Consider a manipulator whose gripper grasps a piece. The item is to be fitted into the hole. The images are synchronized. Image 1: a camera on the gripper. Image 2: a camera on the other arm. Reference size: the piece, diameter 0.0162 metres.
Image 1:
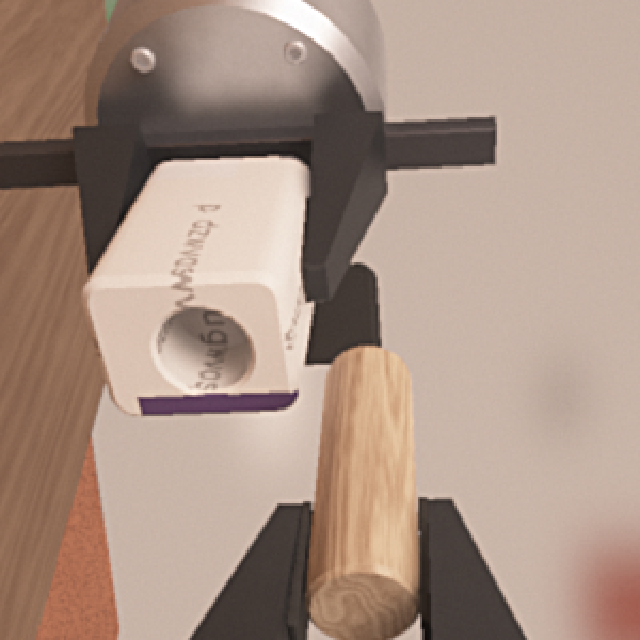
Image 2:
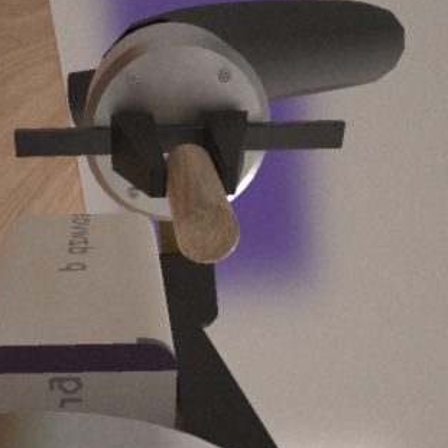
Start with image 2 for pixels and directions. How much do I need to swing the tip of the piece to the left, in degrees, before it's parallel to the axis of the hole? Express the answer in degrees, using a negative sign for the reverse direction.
-1

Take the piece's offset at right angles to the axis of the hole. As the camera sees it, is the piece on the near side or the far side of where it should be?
the near side

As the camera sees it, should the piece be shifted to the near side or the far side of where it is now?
the far side

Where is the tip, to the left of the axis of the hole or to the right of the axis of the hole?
right
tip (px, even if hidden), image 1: x=368, y=381
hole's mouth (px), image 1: x=203, y=353
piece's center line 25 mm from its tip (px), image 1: x=366, y=461
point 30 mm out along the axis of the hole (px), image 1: x=171, y=448
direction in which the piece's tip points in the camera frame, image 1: [-0.02, -0.63, 0.78]
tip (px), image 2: x=208, y=236
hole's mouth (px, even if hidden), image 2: x=89, y=265
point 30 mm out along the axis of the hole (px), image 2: x=92, y=221
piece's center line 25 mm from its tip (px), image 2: x=197, y=202
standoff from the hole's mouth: 1.3 mm
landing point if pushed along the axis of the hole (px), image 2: x=209, y=237
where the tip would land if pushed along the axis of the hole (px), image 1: x=368, y=378
